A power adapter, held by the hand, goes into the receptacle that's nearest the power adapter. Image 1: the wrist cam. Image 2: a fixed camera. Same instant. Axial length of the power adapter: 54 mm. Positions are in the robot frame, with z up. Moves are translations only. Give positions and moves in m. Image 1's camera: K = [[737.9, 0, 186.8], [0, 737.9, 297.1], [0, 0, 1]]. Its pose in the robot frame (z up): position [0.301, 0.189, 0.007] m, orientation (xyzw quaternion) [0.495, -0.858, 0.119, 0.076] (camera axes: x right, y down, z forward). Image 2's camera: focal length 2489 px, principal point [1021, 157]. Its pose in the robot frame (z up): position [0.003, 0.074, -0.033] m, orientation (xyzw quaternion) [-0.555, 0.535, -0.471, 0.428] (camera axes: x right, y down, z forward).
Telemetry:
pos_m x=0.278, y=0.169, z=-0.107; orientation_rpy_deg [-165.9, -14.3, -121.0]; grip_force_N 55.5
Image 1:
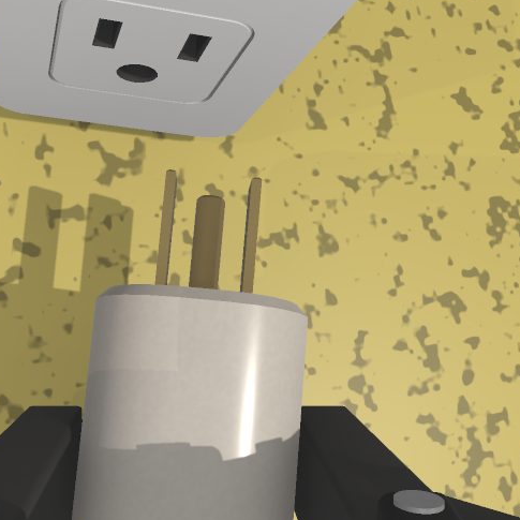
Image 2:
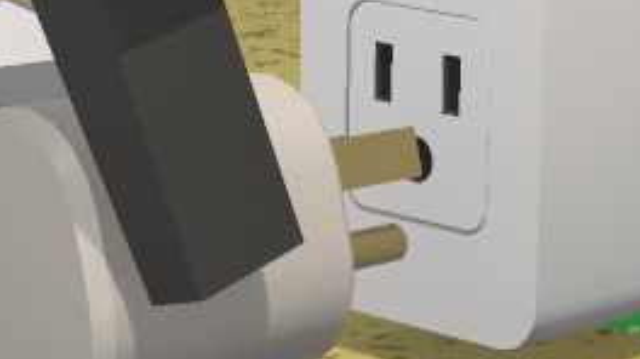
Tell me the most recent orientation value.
[-165.9, -14.3, -121.0]

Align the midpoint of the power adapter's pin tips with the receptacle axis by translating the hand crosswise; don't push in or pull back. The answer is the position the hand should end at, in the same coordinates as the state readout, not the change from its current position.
x=0.285, y=0.180, z=-0.101
